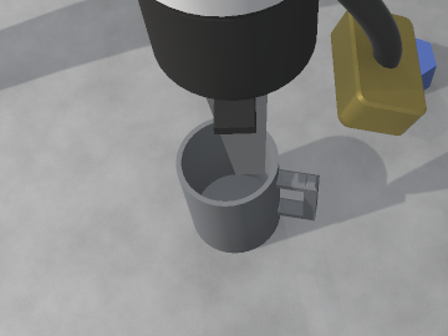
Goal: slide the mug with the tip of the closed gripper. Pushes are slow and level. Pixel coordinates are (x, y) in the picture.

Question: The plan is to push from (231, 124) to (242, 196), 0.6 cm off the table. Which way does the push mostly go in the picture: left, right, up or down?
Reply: down

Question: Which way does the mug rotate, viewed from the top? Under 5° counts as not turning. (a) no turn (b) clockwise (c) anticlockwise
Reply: a
